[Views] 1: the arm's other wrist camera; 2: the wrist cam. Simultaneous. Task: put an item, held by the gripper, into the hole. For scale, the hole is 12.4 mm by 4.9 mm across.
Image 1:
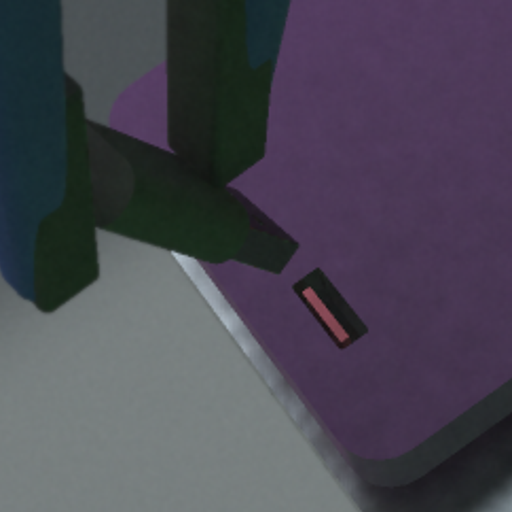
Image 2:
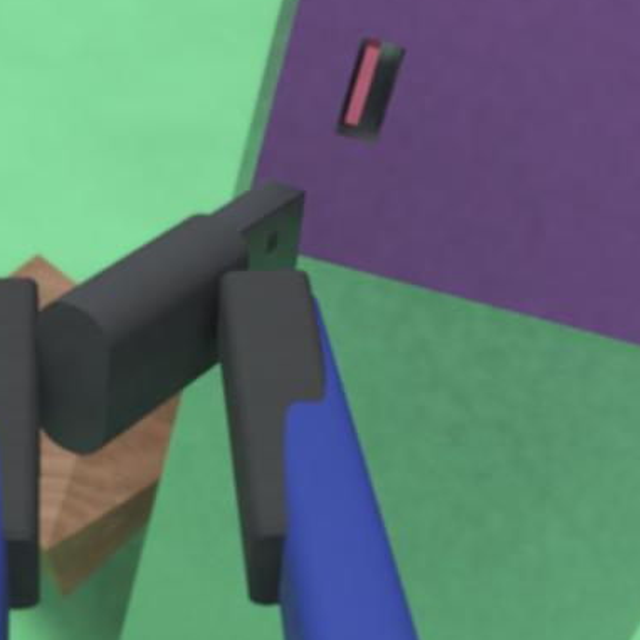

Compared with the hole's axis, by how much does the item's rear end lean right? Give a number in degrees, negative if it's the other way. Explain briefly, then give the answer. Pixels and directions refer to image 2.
Tip at [280, 239]
30 mm back along its center line: [97, 362]
If it were straight, that would be at [225, 429]
The difference has a component of 141.5 px left
At about 11.84 px/mm, that's 141.5 / 11.84 = 12.0 mm
Its rear end leans asin(12.0 / 30) = 24° that way, so its tip points right
Final answer: -24
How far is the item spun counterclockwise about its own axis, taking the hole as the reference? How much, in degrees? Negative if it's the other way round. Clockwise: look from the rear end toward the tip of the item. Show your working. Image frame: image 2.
Across its tip, its midline runs from [260, 232] to [300, 246]
Matched to the hole, that would run from [261, 229] to [299, 249]
So it's rolled about 9° counterclockwise
Final answer: 9
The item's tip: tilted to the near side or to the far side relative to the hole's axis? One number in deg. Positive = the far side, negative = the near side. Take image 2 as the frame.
3
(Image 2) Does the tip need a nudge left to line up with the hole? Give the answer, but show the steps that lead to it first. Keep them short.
Tip at [280, 239], hole at [369, 91]
Gap along the axis ≈ 32.8 mm
Pushed straight in, it lands at [325, 84]
Its miss has a component of 44.6 px left
Scale that way ≈ 9.04 px/mm
Offset = 44.6 / 9.04 = 4.9 mm
Final answer: no
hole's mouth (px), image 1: [329, 308]
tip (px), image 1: [258, 231]
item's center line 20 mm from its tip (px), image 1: [161, 197]
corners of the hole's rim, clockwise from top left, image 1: [290, 286], [318, 266], [369, 330], [340, 351]
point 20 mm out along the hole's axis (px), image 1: [306, 249]
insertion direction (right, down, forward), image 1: [0.24, 0.39, 0.89]
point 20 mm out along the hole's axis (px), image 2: [347, 181]
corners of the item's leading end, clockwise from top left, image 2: [266, 176], [307, 189], [293, 300], [254, 286]
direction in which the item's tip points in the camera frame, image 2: [0.63, -0.42, 0.65]
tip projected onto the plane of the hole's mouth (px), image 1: [303, 331]
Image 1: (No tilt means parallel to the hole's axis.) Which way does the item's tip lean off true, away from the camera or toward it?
Away
